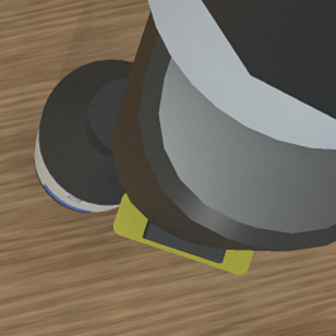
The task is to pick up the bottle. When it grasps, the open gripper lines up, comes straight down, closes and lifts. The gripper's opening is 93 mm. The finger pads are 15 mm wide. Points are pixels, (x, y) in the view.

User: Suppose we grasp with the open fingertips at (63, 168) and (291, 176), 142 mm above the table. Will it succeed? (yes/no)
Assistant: no
